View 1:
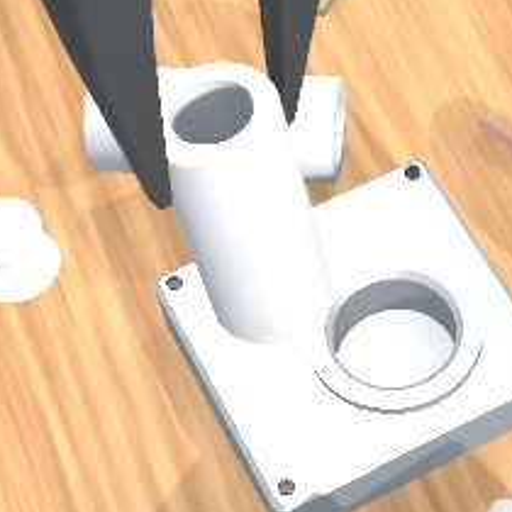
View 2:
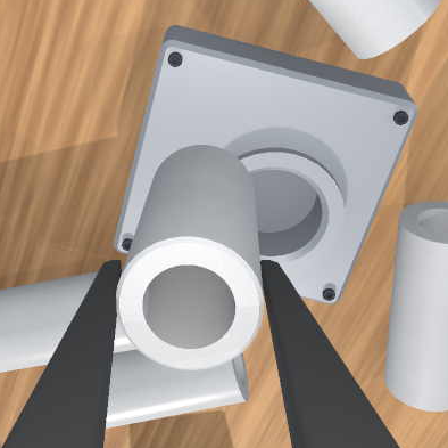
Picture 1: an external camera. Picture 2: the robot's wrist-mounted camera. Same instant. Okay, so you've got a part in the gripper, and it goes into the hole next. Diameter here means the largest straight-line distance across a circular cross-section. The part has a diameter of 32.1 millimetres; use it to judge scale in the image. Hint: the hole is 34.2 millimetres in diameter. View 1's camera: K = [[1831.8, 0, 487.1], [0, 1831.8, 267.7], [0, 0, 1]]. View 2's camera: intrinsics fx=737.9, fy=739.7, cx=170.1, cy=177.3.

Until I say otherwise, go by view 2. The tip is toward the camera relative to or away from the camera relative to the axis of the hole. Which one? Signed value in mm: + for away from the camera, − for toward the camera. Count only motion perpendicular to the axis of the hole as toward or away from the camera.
-20.9

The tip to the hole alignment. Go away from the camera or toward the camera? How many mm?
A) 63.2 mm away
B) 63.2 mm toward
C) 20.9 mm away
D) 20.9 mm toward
C

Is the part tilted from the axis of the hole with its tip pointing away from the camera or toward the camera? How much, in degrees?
Away, 7°

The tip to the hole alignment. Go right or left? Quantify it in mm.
Right, 22.8 mm
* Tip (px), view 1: (272, 293)
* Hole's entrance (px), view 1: (393, 328)
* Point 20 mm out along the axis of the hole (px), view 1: (390, 292)
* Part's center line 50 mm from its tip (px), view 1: (232, 175)
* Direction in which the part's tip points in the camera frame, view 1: [0.10, 0.58, 0.81]
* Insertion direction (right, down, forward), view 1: [0.00, 0.51, 0.86]
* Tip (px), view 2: (202, 194)
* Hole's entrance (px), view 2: (272, 216)
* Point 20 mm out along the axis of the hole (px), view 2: (276, 246)
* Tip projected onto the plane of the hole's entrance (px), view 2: (204, 164)
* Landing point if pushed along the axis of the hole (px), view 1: (281, 336)
